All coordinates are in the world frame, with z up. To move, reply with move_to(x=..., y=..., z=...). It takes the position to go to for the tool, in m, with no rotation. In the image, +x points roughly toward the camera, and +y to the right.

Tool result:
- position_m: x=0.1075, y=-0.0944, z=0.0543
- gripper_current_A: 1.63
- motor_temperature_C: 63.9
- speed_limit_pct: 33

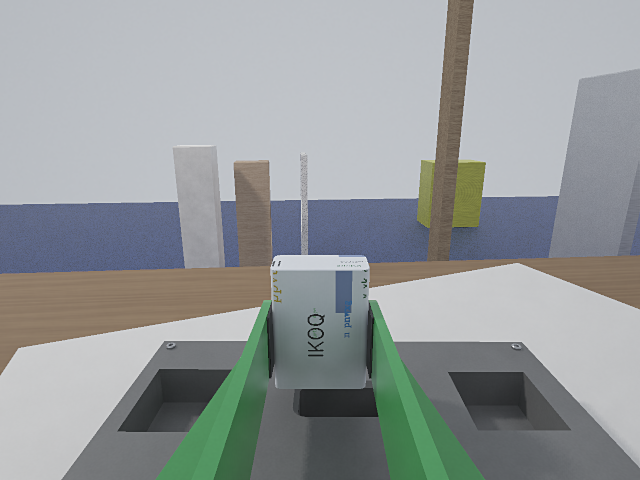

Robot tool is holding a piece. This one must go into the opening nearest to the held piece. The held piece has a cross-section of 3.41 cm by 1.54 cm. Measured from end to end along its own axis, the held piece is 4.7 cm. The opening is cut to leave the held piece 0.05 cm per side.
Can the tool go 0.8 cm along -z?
move_to(x=0.1075, y=-0.0944, z=0.0463)
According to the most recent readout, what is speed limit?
33%
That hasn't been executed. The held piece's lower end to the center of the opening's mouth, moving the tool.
move_to(x=0.1084, y=-0.0851, z=0.0462)
